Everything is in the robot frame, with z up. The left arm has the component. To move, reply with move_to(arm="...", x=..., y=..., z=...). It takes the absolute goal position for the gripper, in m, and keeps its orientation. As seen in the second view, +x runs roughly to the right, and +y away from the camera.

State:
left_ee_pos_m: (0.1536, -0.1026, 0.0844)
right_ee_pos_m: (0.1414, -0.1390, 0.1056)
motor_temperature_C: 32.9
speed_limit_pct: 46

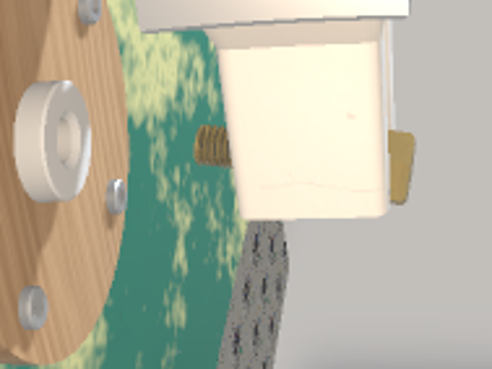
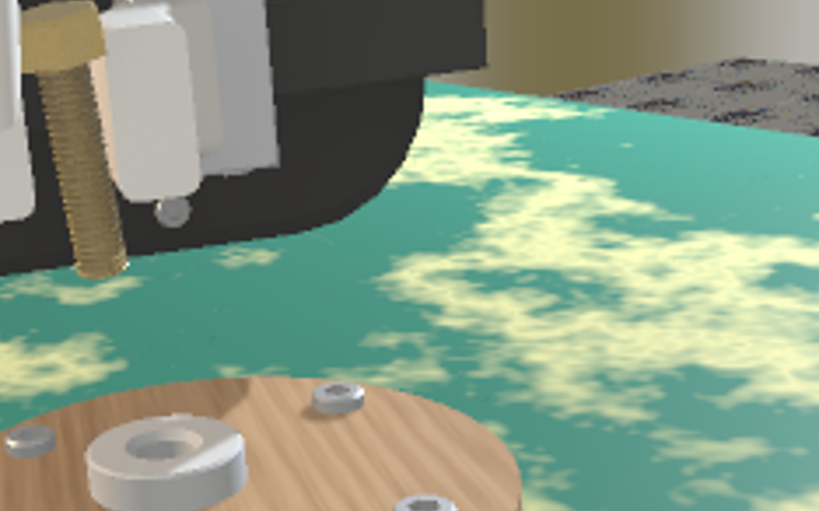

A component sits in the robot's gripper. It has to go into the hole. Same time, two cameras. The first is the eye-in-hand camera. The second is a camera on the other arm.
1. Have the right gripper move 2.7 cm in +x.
move_to(arm="right", x=0.1684, y=-0.1390, z=0.1056)
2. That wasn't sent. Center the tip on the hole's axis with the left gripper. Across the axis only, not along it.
move_to(arm="left", x=0.1582, y=-0.1025, z=0.0844)
